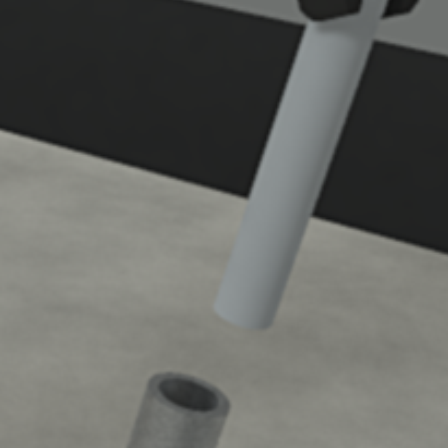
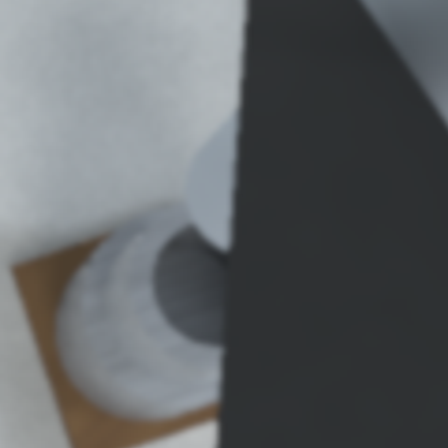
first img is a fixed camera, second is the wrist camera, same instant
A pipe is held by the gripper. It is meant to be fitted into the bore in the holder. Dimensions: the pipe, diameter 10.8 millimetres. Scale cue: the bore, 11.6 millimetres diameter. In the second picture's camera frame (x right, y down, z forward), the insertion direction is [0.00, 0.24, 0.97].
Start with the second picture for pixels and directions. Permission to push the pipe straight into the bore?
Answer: No. Shift the pipe 5.5 mm toward the bottom of the picture. Then guide it straight in.
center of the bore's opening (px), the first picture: (188, 394)
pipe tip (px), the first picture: (243, 314)
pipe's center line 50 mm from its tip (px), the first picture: (334, 47)
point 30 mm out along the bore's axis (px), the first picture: (237, 250)
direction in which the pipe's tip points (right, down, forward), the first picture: [-0.24, 0.87, 0.43]
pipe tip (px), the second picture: (250, 190)
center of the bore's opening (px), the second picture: (215, 282)
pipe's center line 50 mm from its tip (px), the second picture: (384, 76)
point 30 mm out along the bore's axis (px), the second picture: (274, 242)
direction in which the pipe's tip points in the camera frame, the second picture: [0.00, 0.24, 0.97]
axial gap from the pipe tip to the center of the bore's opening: 20.1 mm
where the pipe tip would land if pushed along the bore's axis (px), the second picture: (213, 222)
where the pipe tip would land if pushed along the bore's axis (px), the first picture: (210, 410)

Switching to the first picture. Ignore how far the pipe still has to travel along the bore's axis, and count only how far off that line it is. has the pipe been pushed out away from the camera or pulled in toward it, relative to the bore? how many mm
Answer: pulled in toward the camera, 3.1 mm

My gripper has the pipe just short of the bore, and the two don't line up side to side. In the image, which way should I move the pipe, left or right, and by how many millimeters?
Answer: Left, 4.5 mm

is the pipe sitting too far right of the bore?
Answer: yes
